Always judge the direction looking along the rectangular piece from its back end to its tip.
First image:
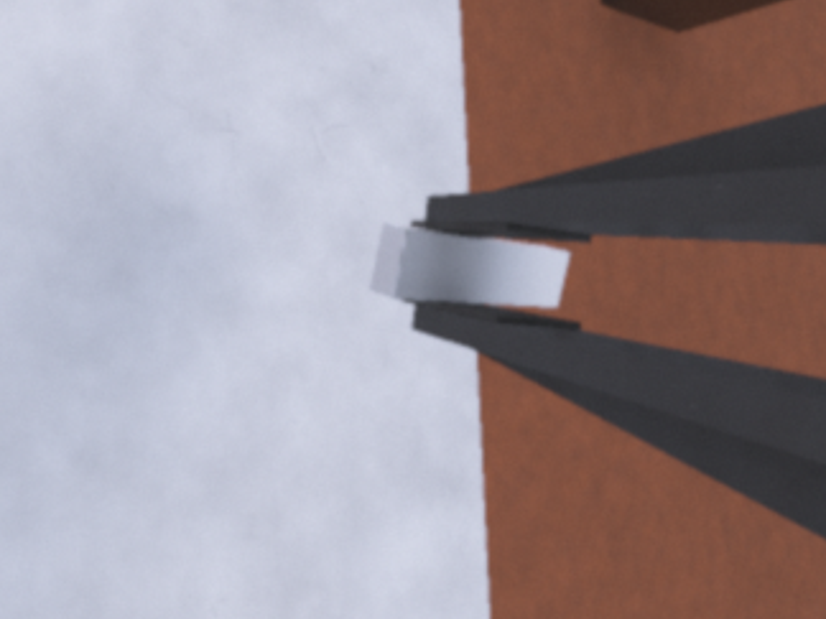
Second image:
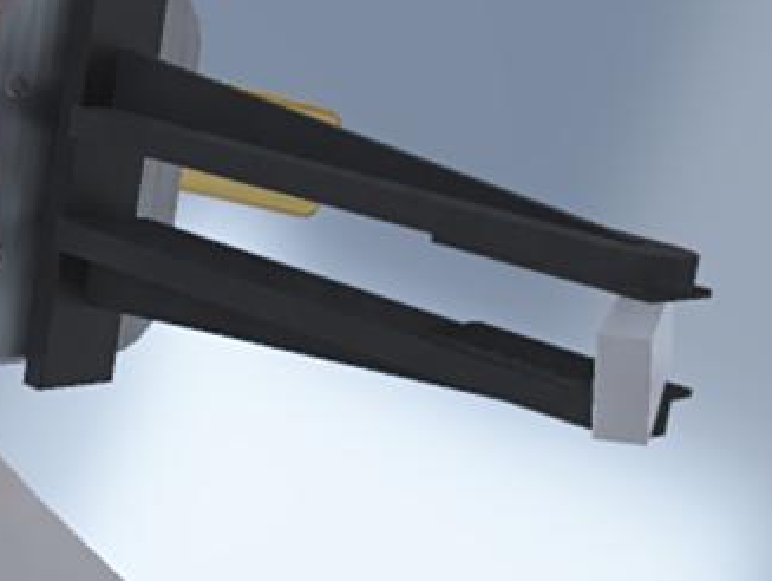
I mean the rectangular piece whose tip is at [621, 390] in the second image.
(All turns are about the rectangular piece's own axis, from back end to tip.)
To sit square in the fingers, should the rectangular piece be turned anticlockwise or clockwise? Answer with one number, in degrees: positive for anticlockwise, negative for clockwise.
7.5

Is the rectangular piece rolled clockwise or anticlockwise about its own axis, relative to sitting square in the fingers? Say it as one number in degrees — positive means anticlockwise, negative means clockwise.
-7.5
